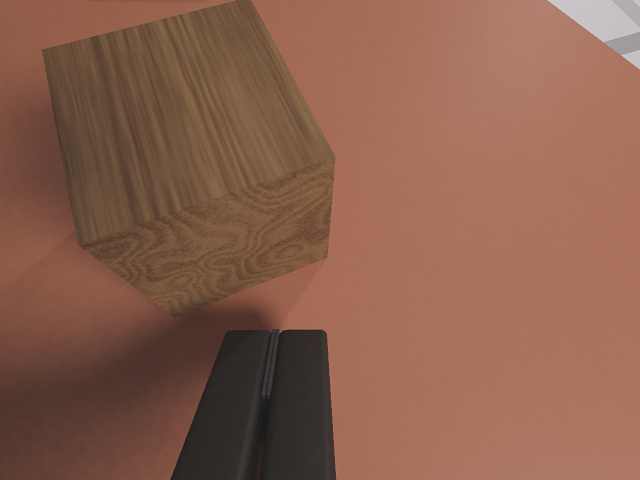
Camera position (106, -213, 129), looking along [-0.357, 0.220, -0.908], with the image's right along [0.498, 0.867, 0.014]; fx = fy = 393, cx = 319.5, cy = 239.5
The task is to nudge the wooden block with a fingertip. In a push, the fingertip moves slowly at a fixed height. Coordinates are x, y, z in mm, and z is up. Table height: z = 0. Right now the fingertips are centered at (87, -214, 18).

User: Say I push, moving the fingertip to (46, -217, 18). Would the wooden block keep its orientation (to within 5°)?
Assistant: No

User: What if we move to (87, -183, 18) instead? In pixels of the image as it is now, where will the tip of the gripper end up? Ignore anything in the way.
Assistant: (370, 301)

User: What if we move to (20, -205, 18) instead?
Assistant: (209, 164)

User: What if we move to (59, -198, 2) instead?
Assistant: (283, 268)
